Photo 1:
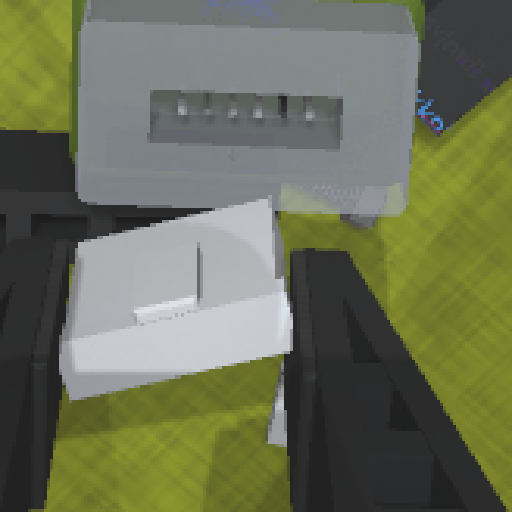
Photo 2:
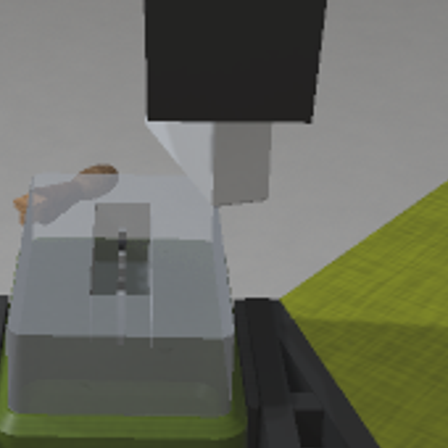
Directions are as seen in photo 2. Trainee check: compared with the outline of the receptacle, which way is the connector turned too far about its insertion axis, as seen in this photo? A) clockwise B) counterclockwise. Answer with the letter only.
B

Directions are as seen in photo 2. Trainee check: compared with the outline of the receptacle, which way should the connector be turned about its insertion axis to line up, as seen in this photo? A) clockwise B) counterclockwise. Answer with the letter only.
A

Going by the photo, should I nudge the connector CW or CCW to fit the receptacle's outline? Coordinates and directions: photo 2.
Nudge it 17° CW.

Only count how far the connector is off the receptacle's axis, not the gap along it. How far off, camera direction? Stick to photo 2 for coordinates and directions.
5.5 mm too close to the camera.

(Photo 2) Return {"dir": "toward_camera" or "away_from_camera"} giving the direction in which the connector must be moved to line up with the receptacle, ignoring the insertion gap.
{"dir": "away_from_camera"}

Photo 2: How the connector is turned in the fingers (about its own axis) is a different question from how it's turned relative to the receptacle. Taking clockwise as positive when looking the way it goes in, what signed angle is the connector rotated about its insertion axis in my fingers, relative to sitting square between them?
-17°

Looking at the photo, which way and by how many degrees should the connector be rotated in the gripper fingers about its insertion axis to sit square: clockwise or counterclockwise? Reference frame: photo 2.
clockwise, 17°

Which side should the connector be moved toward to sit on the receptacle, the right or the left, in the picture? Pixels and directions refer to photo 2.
left

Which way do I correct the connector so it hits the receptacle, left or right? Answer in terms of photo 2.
left
